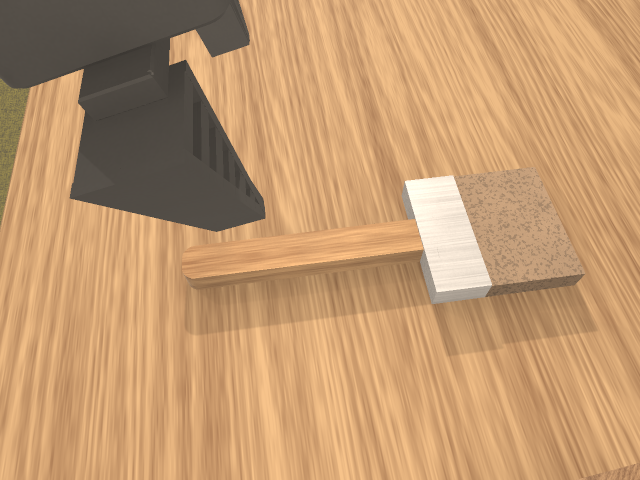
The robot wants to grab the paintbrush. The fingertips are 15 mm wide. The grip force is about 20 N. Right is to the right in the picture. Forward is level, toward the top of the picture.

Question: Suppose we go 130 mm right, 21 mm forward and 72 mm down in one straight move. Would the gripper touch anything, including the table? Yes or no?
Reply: No
